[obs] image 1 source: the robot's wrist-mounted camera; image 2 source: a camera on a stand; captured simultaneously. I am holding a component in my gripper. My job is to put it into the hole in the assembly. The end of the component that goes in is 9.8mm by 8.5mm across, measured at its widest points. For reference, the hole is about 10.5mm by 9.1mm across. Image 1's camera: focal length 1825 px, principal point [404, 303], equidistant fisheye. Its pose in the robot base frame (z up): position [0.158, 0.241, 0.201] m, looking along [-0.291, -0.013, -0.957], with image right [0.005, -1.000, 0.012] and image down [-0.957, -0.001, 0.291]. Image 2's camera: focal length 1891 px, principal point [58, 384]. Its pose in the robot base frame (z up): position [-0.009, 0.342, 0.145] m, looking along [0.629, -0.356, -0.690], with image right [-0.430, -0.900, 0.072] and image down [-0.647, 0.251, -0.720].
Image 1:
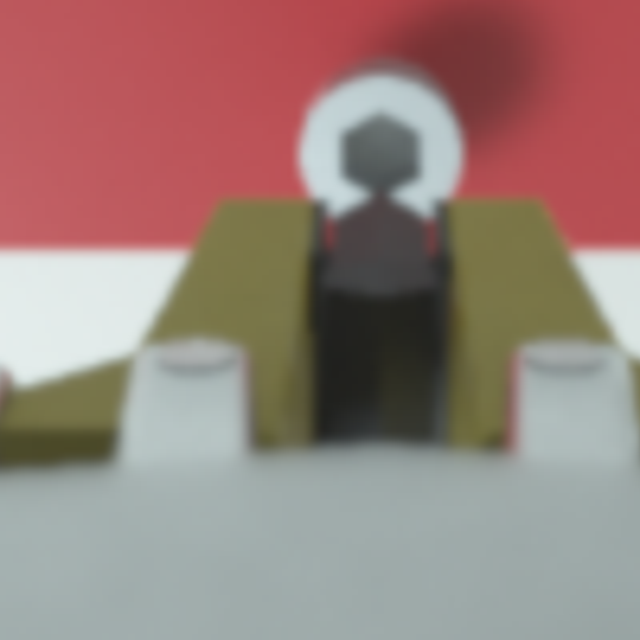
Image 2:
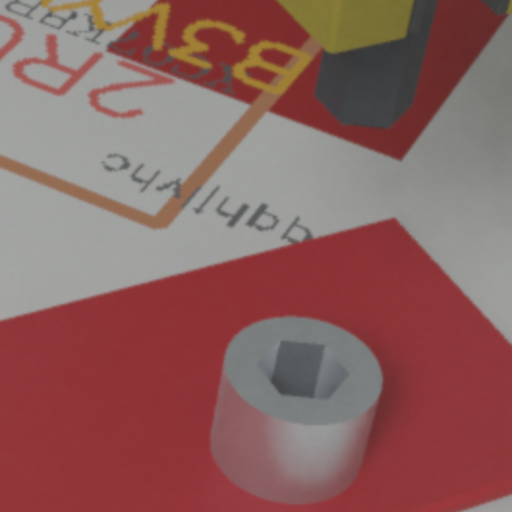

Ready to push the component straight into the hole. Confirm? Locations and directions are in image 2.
Yes. It's lined up and straight, so slide it straight in.
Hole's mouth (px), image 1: [381, 155]
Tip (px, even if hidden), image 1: [380, 239]
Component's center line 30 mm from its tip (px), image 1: [380, 337]
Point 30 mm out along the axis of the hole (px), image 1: [381, 221]
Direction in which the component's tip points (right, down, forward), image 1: [-0.01, -0.29, 0.96]
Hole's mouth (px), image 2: [303, 369]
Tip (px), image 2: [362, 105]
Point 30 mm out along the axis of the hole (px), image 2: [351, 156]
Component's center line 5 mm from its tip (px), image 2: [371, 63]
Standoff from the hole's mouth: 36 mm
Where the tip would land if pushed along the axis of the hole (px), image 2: [303, 369]
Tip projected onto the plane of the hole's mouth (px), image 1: [380, 155]
